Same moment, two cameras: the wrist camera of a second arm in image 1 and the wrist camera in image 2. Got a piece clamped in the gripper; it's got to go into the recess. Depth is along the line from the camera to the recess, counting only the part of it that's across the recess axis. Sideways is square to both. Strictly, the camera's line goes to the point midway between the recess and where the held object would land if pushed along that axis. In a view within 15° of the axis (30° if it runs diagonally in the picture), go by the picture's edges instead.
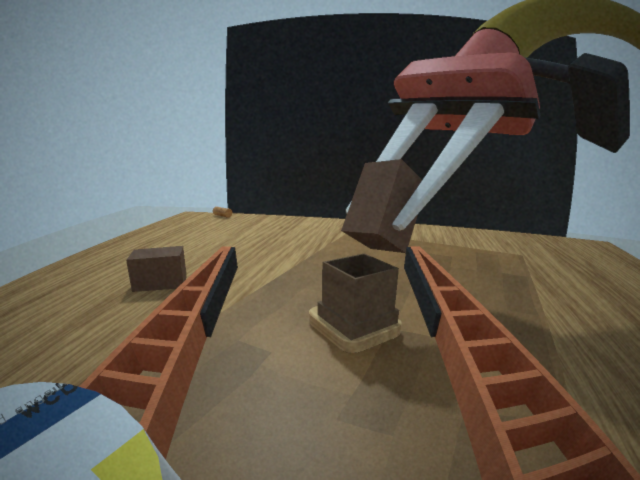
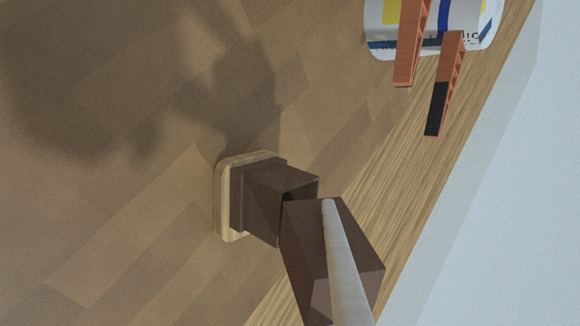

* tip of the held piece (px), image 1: [373, 242]
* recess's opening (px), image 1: [360, 264]
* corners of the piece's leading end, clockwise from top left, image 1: [340, 230], [377, 233], [406, 253], [370, 249]
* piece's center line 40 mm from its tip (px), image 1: [393, 181]
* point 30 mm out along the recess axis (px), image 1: [362, 214]
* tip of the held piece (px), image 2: [309, 222]
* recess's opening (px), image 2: [299, 211]
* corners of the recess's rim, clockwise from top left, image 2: [281, 193], [318, 179], [313, 227], [278, 245]
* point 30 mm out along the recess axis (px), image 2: [346, 233]
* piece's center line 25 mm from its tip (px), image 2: [326, 259]
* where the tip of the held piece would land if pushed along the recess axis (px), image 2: [289, 212]
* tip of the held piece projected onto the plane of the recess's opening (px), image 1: [372, 263]
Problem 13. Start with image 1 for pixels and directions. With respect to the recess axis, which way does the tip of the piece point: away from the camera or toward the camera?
toward
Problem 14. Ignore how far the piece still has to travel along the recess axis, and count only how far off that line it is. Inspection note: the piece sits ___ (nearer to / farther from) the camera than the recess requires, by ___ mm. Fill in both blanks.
Farther from, 3.5 mm
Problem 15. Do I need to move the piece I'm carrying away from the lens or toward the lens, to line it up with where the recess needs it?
I need to move it toward the lens.
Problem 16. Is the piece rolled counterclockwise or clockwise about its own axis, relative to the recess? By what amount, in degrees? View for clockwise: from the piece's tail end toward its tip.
counterclockwise, 5°
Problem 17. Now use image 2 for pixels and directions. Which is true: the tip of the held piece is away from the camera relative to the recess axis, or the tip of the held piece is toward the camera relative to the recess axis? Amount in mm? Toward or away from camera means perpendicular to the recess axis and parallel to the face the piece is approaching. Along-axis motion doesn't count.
toward, 7.5 mm
